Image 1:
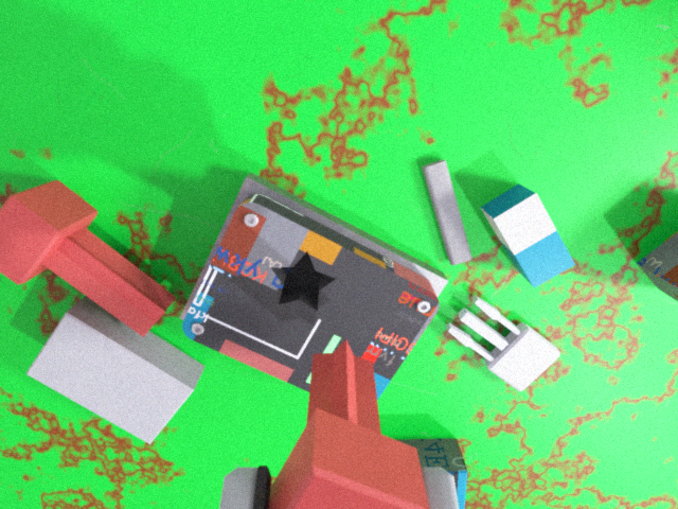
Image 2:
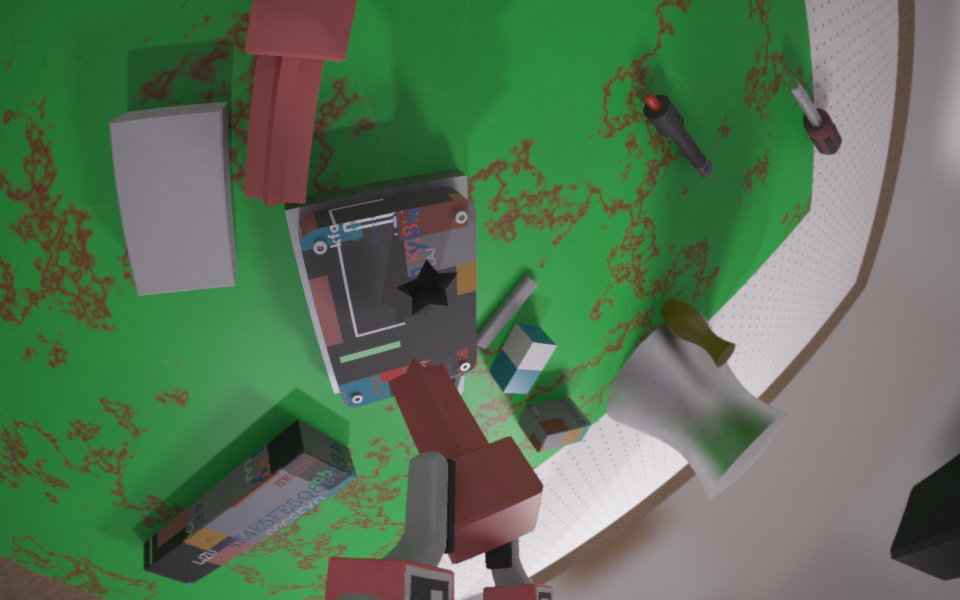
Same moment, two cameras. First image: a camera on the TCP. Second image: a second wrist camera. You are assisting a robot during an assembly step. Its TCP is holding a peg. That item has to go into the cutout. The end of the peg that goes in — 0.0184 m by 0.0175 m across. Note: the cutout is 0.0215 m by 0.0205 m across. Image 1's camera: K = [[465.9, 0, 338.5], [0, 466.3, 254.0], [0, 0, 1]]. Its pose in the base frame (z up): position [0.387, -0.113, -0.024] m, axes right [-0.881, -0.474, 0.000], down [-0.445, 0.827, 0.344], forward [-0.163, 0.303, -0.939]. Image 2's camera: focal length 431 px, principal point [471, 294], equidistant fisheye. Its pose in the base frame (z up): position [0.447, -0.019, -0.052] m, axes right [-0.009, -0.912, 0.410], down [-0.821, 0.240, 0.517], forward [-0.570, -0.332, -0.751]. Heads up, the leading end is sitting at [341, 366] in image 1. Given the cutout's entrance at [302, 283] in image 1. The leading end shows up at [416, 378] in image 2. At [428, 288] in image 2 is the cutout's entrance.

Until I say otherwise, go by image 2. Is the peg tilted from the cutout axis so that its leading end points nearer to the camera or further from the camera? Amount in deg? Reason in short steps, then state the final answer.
Leading end at [416, 378]
50 mm back along its center line: [483, 507]
If it were straight, that would be at [483, 507]
The difference has a component of 0.0 px nearer to the camera
At about 1.62 px/mm, that's 0.0 / 1.62 = 0.0 mm
Its tail end leans asin(0.0 / 50) = 0° that way
=> 0°

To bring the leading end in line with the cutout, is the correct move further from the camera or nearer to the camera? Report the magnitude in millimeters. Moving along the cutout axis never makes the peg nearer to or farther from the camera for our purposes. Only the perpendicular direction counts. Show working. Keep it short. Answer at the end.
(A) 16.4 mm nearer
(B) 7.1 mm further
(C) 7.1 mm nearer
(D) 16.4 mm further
Image 2: leading end at [416, 378], cutout at [428, 288]
Image 1: leading end at [341, 366], cutout at [302, 283]
Let g be the gap along the axis, d the offset away from image 2's camera, and s the offset to the right in image 2
s ≈ -17.6 mm
In image 2 it looks 22.0 mm out along the axis: 0.61 g + 0.79 d + 0.08 s = 22.0
In image 1 it looks 16.6 mm across the axis (right is positive): 1.0 d - 0.01 s = 16.6
Solving: g = 17.1 mm, d = 16.4 mm
=> A
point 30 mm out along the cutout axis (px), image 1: [293, 328]
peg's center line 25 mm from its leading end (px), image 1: [342, 421]
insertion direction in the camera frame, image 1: [0.00, -0.34, 0.94]
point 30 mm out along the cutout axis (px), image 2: [464, 344]
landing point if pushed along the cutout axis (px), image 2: [401, 346]
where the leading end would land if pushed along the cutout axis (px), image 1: [341, 337]

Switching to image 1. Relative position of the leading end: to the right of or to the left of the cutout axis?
right

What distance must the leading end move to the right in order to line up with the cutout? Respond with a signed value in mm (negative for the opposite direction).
-14.5
